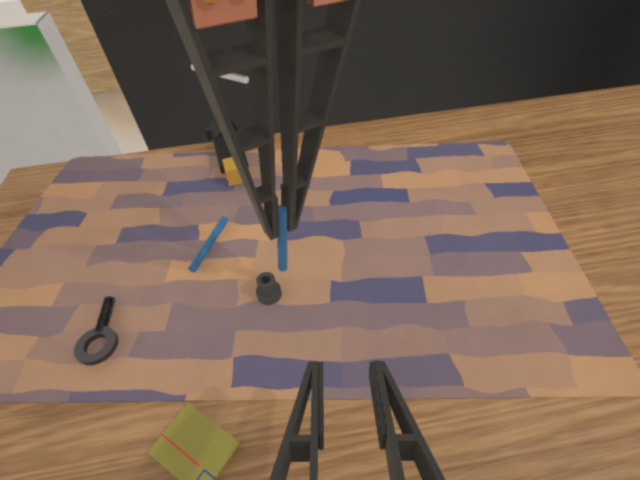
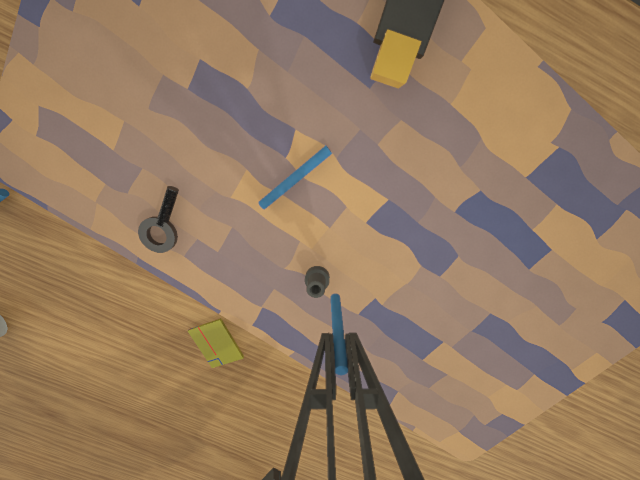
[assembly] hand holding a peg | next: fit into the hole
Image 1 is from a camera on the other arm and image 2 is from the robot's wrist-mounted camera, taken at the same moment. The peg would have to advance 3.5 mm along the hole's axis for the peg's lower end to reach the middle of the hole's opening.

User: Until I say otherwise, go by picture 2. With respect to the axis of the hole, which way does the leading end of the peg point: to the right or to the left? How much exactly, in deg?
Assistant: Left, 4°
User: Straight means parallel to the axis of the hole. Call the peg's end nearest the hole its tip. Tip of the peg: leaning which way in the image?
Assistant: Left
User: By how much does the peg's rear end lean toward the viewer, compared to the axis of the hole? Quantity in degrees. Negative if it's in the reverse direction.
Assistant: -6
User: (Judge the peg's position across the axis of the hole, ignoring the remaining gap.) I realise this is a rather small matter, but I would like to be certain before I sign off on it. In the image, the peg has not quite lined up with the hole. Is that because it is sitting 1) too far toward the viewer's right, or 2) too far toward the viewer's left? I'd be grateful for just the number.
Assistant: 1
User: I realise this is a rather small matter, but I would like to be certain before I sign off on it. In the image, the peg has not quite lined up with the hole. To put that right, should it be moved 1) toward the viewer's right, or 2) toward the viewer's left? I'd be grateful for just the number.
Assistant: 2
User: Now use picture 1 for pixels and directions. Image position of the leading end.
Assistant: (282, 267)
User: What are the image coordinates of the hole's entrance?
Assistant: (265, 278)
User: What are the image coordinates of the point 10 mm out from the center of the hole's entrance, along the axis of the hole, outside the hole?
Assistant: (262, 267)
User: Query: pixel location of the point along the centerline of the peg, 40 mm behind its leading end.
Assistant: (281, 217)
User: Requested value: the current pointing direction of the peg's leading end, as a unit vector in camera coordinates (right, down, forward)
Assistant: [-0.06, 0.64, 0.77]
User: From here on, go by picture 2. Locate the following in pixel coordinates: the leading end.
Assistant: (335, 297)
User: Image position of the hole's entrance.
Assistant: (315, 290)
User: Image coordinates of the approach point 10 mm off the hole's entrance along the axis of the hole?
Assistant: (314, 300)
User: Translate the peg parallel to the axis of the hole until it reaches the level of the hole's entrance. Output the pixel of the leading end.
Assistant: (335, 293)
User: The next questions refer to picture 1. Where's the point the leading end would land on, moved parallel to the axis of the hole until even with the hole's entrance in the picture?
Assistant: (283, 271)
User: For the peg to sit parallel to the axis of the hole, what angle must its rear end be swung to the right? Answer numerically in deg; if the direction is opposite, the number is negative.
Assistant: -5
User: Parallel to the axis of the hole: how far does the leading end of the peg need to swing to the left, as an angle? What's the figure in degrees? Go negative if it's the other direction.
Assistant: -5
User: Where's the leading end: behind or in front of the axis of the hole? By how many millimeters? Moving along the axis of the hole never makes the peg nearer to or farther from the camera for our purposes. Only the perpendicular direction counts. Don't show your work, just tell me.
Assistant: Behind, 1.7 mm
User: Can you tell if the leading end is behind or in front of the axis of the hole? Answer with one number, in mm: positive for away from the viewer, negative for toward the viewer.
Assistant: +1.7
